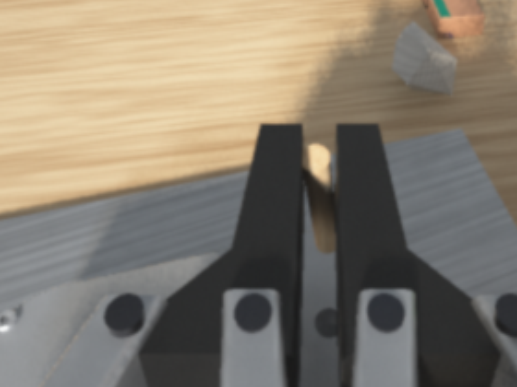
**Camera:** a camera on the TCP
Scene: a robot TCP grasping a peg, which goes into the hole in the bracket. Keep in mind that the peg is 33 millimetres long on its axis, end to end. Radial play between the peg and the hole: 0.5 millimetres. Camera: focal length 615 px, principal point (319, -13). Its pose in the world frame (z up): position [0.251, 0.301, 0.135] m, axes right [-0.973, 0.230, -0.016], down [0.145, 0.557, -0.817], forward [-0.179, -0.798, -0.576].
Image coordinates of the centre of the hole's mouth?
(329, 322)
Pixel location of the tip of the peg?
(327, 241)
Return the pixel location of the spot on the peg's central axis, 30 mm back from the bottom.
(316, 168)
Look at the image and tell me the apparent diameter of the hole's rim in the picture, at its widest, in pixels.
30 px
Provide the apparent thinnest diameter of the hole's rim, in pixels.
29 px
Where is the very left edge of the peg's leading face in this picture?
(315, 242)
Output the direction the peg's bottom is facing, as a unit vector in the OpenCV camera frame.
[0.07, 0.70, 0.71]
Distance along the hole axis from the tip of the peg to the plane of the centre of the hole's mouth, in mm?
10.4 mm
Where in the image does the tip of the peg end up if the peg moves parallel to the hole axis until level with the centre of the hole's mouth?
(327, 270)
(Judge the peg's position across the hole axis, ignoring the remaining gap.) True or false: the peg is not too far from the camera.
False
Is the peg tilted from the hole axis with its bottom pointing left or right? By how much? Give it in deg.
right, 3.0 degrees
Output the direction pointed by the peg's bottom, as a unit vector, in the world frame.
[-0.09, -0.16, -0.98]
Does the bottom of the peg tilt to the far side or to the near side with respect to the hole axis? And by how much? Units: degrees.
far side, 10.2 degrees
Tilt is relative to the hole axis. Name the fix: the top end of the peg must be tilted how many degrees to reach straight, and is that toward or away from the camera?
10.2 degrees away from the camera
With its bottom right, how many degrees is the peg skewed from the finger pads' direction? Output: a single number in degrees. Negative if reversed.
3.9
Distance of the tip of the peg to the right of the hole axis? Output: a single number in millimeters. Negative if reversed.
-0.1
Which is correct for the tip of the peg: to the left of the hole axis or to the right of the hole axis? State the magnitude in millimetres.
left, 0.1 mm
